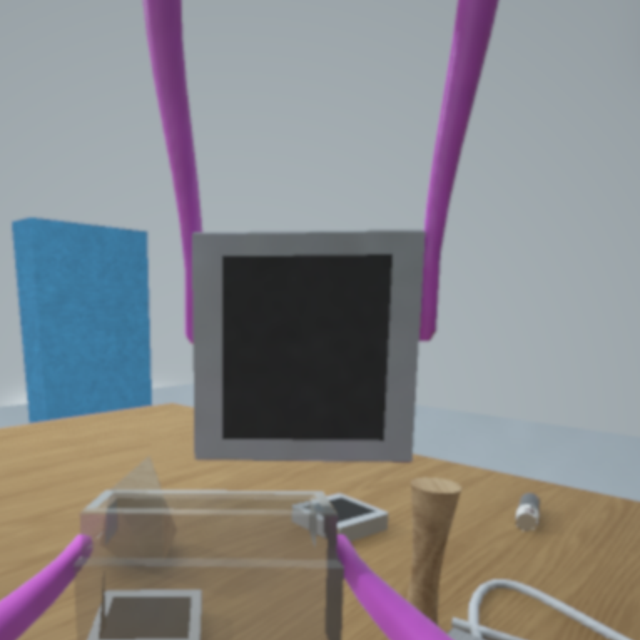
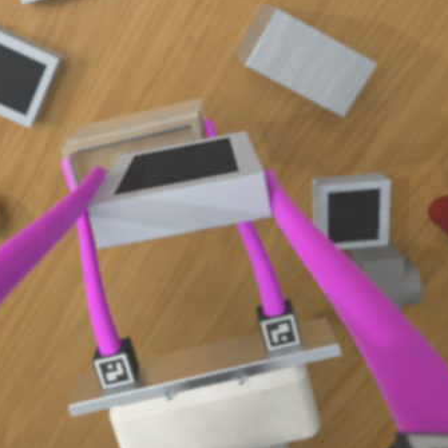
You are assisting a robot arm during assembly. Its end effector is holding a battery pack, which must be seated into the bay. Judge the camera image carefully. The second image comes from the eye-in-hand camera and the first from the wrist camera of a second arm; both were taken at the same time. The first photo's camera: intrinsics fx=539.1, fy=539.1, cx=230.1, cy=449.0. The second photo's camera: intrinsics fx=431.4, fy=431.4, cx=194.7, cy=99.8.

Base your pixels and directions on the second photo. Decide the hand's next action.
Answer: Shift the battery pack 19.3 mm left and 9.8 mm farther from the camera. Then slide it straight in.

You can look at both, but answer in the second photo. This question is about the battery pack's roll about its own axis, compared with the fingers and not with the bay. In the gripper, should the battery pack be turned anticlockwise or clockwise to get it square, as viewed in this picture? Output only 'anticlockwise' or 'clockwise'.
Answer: clockwise

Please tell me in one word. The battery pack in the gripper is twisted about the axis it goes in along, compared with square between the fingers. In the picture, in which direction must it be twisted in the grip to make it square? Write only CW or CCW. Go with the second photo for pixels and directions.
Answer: CW
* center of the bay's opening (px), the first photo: (211, 500)
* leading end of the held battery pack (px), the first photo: (300, 456)
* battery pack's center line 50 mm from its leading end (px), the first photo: (304, 237)
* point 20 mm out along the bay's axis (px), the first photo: (210, 420)
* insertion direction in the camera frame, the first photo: [0.00, 0.99, 0.15]
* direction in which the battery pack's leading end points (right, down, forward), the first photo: [0.00, 0.99, 0.16]
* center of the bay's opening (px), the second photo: (135, 158)
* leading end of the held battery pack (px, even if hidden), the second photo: (185, 158)
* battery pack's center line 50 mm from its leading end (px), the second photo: (179, 212)
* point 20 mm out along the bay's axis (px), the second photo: (126, 173)
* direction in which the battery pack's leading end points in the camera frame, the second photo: [0.01, -0.16, 0.99]
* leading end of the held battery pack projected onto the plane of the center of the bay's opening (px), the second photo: (186, 151)
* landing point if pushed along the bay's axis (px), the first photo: (299, 503)
